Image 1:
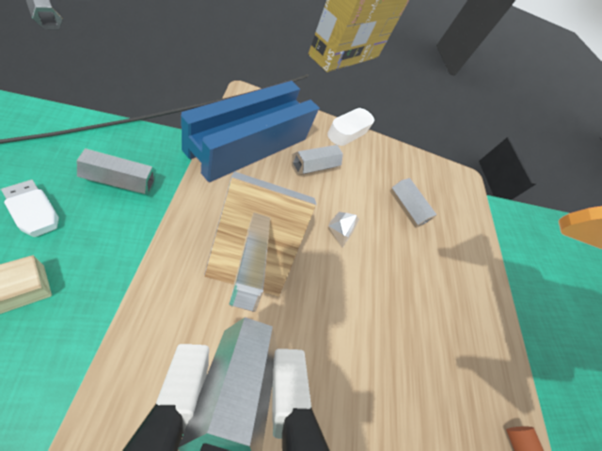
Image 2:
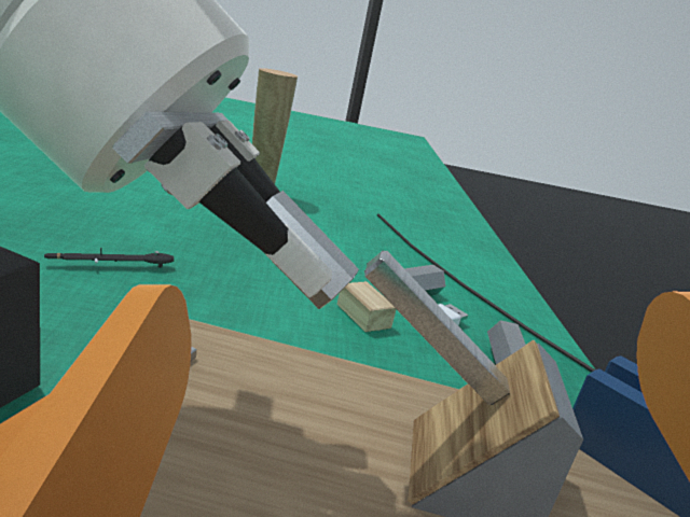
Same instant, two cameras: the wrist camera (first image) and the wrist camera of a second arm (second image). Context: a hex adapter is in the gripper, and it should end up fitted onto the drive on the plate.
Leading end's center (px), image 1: [251, 338]
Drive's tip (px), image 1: [245, 300]
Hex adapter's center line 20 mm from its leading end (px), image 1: [237, 390]
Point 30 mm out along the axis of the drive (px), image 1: [231, 379]
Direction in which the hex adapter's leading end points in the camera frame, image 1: [0.07, -0.40, 0.92]
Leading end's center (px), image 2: [339, 289]
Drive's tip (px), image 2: [373, 260]
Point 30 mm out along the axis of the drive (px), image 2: [313, 197]
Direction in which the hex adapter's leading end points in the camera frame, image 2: [0.69, 0.72, 0.05]
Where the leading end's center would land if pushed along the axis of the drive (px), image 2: [341, 291]
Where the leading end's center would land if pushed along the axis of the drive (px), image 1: [251, 336]

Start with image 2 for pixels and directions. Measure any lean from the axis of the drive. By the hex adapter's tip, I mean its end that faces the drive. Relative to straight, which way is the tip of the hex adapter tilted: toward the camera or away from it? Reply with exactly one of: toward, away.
toward

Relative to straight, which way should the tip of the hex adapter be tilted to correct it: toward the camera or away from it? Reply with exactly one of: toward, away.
away

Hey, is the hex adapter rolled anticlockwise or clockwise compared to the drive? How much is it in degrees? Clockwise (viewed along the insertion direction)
1° clockwise

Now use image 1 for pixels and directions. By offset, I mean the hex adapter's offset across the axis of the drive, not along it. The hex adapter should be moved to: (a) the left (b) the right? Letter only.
a

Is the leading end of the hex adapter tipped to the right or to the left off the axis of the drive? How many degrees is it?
6° right

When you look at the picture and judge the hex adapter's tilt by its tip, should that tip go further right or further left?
The tip should go further left.
